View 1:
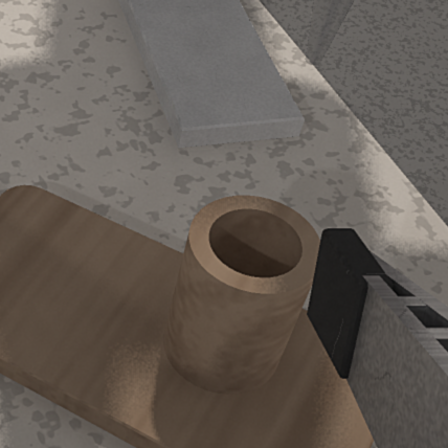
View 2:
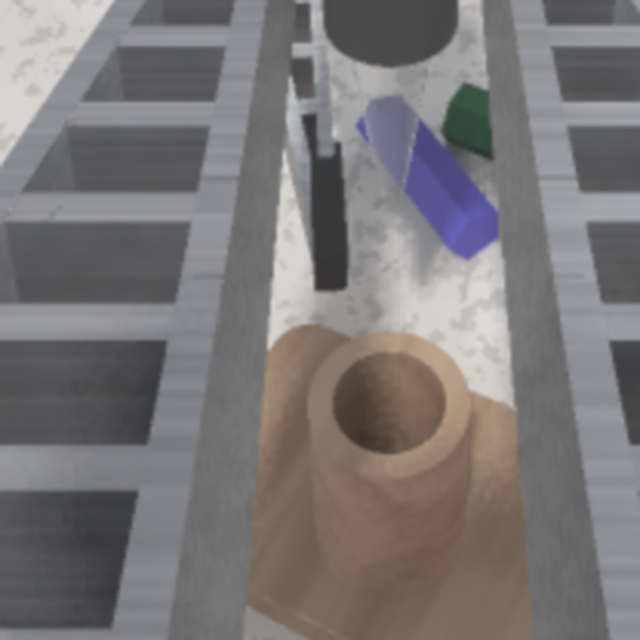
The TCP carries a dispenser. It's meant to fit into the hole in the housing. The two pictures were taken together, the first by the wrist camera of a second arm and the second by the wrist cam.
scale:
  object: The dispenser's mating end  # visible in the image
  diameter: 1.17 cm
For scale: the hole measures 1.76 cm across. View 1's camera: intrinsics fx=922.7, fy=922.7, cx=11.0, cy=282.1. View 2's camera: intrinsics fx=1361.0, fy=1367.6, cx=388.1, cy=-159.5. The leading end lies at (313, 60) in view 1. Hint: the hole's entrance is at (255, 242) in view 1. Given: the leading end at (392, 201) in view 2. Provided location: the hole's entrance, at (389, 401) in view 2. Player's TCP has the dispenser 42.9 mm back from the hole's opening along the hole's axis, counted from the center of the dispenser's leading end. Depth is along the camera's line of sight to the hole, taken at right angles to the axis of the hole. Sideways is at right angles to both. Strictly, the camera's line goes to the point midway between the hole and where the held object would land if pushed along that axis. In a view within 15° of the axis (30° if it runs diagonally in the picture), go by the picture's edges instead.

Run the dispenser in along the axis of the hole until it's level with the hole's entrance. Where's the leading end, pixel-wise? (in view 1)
(251, 247)
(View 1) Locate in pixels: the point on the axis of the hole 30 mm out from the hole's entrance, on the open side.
(296, 119)
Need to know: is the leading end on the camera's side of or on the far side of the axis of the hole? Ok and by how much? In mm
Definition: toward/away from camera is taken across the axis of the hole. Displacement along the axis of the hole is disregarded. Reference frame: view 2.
far side, 1 mm
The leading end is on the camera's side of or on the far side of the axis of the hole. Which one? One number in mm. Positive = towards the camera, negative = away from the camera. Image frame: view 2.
-1
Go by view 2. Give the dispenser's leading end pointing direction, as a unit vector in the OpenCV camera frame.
[0.01, 0.83, 0.55]
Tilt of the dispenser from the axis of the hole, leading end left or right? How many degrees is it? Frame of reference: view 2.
left, 0.1°
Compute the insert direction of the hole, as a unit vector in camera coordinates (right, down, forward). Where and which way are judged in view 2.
[0.01, 0.83, 0.55]
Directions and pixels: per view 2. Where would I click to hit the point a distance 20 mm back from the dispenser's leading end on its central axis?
(391, 94)
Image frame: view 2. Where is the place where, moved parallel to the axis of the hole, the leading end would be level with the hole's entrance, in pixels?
(395, 392)
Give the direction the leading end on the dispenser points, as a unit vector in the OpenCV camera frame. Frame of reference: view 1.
[-0.02, 0.64, 0.77]
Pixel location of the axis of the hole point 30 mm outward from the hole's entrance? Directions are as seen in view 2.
(386, 272)
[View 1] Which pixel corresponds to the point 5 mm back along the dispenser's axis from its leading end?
(322, 32)
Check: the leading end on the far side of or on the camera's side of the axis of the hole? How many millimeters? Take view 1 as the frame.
camera's side, 2 mm
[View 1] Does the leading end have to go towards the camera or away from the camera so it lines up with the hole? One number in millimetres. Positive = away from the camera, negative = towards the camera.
2
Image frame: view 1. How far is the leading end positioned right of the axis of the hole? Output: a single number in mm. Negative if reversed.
0
